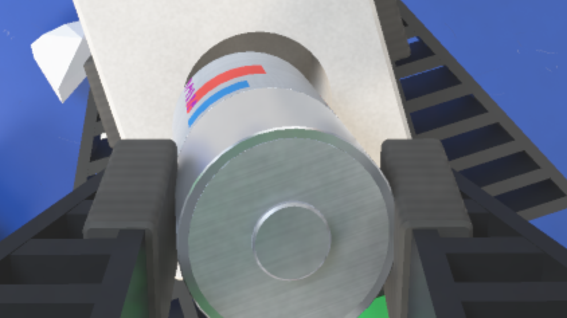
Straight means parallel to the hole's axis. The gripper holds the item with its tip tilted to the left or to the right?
The tip is tilted to the left.
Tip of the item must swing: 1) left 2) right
2
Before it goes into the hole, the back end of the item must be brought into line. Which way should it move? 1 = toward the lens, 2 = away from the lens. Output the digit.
2
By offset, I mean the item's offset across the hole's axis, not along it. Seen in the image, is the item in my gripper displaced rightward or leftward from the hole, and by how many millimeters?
Leftward, 2.3 mm
